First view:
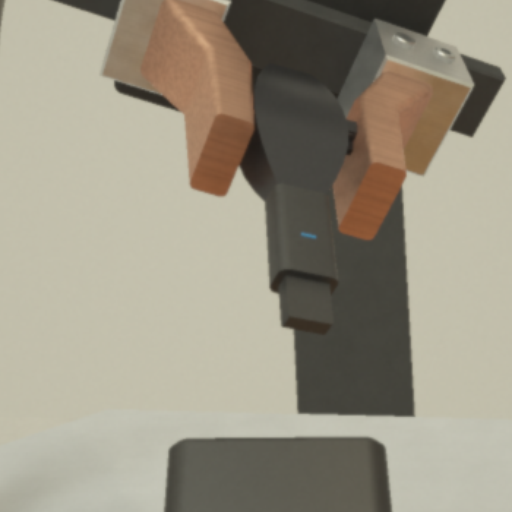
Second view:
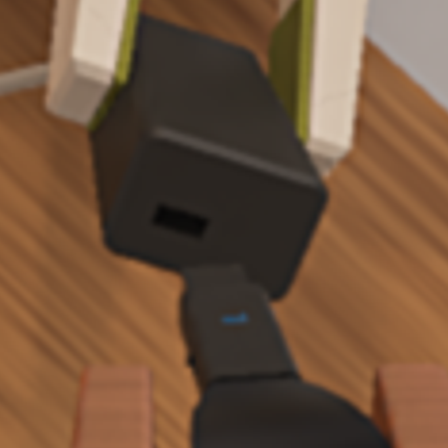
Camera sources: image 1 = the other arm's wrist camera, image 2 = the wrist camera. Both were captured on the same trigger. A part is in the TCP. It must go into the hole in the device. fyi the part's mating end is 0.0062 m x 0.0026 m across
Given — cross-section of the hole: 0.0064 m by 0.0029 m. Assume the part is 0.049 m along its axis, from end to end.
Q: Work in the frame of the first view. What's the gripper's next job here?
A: Tilt the part's rear end 2° right, pivoting on its tip. Turn it 21° clockwise, as seen from its rear end. Shift the part 3.0 mm away from the camera. Then guide it straight in.
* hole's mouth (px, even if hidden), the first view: (311, 475)
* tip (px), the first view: (307, 325)
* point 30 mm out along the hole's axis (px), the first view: (303, 270)
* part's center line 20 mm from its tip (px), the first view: (297, 208)
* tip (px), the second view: (210, 277)
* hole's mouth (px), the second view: (180, 221)
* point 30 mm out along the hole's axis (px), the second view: (217, 364)
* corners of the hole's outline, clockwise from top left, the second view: (158, 202), (210, 219), (201, 240), (149, 224)
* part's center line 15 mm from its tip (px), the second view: (240, 359)
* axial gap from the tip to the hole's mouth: 18.7 mm
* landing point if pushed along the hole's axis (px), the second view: (187, 198)
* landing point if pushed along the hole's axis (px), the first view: (313, 463)
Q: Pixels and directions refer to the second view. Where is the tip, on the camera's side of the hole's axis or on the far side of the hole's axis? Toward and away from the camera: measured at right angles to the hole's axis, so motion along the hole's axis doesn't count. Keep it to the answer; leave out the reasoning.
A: camera's side
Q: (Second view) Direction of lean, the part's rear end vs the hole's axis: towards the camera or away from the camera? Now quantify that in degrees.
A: 1° away
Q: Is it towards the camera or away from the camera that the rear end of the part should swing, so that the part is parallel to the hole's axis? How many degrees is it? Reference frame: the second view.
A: 1° towards
